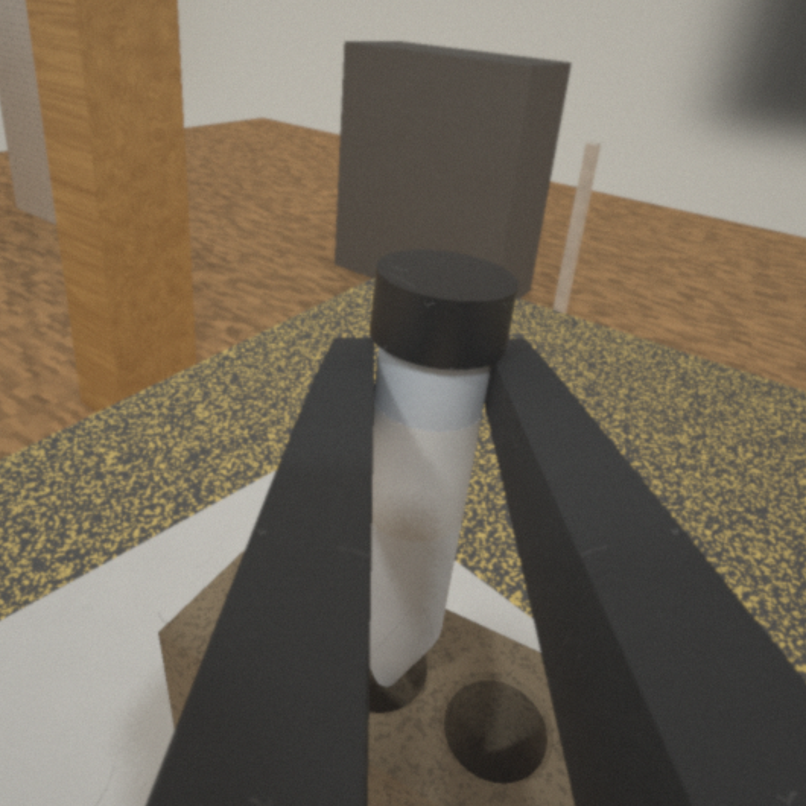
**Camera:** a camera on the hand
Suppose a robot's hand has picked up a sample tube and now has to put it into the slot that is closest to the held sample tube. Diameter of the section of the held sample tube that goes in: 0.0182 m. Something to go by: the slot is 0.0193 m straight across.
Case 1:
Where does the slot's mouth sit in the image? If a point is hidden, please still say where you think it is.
[380, 663]

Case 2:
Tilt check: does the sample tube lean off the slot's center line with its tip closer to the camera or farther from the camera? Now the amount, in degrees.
0°

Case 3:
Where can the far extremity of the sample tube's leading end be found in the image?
[386, 665]

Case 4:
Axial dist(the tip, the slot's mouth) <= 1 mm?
Yes

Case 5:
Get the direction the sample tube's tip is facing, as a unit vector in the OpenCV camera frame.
[-0.11, 0.93, 0.36]

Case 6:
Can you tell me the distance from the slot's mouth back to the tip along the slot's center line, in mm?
0 mm

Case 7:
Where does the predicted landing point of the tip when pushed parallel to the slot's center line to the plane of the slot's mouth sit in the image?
[386, 677]

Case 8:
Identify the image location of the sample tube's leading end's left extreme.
[375, 674]

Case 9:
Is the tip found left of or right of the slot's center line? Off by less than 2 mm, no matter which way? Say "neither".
neither

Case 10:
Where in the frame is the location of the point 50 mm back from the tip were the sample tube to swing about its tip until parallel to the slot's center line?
[389, 471]

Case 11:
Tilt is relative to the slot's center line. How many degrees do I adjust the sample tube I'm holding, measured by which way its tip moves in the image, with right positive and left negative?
6°

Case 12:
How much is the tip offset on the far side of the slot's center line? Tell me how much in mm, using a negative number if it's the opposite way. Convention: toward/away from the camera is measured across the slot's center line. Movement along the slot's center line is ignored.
-3

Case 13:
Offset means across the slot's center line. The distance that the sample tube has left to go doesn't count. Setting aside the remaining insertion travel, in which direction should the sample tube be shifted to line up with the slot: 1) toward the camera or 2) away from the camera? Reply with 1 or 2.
2

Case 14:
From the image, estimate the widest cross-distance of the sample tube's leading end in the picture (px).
23 px

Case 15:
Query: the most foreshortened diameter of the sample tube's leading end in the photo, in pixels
20 px

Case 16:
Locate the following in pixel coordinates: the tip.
[386, 675]
